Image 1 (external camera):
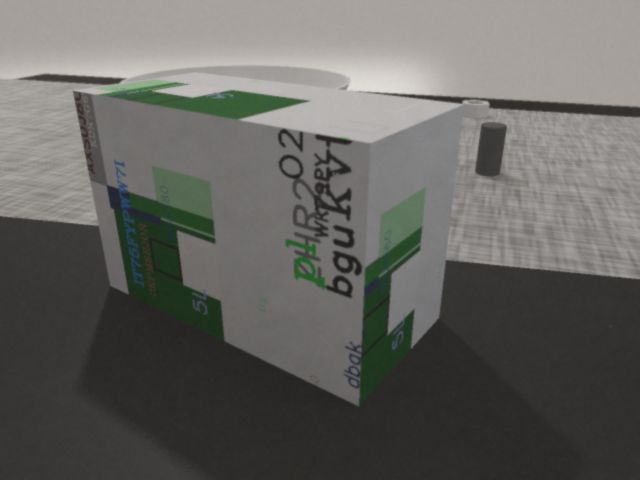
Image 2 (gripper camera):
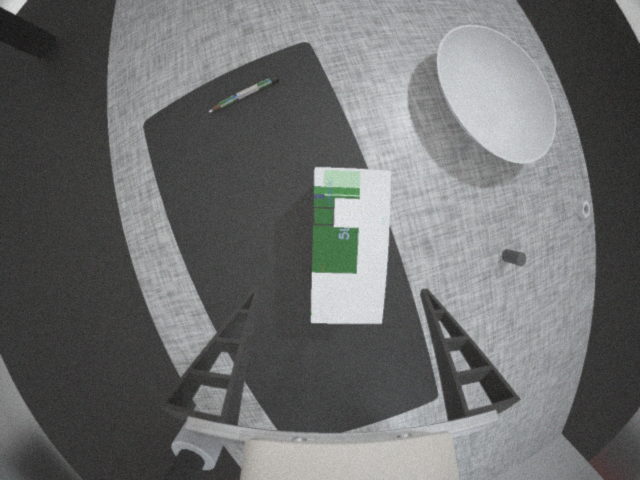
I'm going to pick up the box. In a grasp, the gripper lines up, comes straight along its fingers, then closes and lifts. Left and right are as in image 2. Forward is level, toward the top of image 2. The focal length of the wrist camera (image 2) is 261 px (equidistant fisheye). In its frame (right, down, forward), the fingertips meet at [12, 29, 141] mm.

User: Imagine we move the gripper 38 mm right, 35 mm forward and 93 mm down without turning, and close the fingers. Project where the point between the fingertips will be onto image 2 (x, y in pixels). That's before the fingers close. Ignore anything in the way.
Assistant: [378, 222]

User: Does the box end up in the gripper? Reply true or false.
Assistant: false

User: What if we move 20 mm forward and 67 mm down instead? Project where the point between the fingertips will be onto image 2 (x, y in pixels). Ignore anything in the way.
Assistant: [337, 242]

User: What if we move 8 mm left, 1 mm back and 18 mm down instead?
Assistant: [326, 285]

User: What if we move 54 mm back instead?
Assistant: [339, 373]

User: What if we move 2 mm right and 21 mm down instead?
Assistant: [343, 282]
